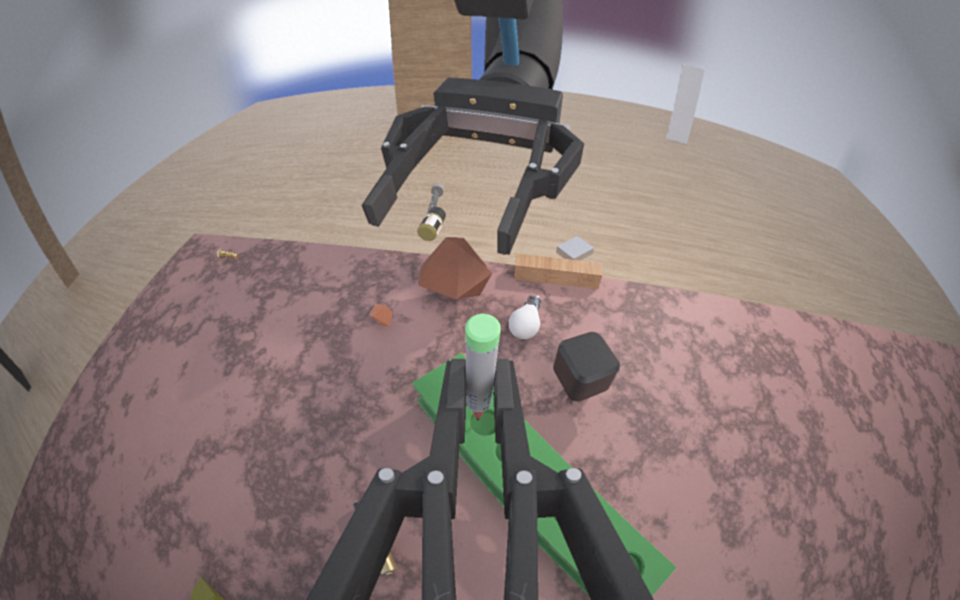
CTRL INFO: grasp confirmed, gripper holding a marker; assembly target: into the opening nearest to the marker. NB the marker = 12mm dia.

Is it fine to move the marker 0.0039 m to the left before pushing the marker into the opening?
No. That move goes the wrong way. Tilt the marker's rear end 4 degrees further from the camera, pivoting on its bottom. Shift the marker 0.0039 m to the right. Then push it straight in.
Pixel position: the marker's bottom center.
[477, 419]
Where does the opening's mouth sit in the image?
[484, 421]
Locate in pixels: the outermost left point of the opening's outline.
[469, 421]
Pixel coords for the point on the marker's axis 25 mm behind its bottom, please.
[478, 401]
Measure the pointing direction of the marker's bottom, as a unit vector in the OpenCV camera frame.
[-0.03, 0.65, 0.76]
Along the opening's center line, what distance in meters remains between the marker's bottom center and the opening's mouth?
0.0027 m
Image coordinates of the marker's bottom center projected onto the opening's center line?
[484, 419]
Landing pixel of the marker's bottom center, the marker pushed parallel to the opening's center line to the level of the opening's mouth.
[477, 421]
